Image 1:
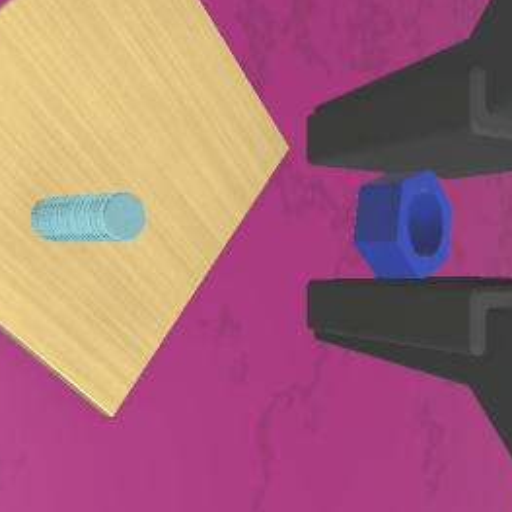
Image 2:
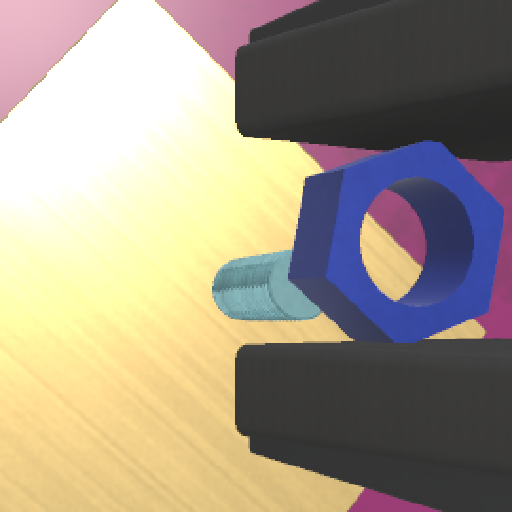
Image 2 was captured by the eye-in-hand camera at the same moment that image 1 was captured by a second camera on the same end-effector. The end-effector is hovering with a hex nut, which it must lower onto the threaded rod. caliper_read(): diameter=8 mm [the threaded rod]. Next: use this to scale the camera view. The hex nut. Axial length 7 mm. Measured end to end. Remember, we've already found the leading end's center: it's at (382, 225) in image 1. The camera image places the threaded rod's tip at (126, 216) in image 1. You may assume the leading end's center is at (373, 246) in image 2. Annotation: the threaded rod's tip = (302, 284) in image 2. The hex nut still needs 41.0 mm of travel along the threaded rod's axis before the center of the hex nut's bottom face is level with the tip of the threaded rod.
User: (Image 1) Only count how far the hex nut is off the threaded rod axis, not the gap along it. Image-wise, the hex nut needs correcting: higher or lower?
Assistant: Higher
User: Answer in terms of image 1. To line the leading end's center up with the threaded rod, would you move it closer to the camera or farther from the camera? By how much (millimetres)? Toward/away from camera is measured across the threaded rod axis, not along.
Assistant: Closer, 10 mm
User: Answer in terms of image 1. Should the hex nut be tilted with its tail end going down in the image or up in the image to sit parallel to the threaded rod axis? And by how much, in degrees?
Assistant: Down, 1°
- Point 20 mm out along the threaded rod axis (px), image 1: (216, 213)
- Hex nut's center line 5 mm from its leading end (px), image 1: (414, 224)
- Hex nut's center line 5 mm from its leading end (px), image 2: (405, 243)
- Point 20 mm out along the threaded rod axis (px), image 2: (380, 278)
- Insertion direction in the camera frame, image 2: [-0.34, 0.01, 0.94]
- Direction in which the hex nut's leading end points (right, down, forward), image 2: [-0.38, 0.00, 0.92]
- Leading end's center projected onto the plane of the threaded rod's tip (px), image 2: (212, 269)
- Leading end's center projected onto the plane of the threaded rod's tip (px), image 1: (176, 228)
